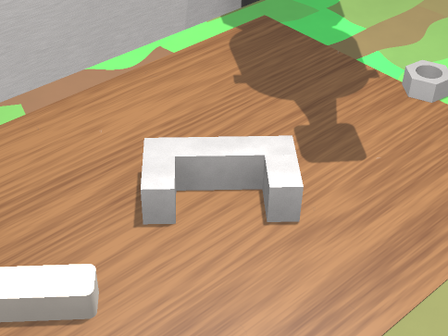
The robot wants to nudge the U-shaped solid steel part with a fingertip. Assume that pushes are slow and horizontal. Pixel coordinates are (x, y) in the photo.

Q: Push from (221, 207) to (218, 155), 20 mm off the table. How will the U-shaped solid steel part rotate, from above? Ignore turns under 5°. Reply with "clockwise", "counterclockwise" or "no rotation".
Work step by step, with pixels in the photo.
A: In the photo, it goes mostly up.
The center of mass is at (219, 173).
The push's line passes through the center of mass.
Pushing up, through the center of mass, slides it with almost no turn.
Answer: no rotation
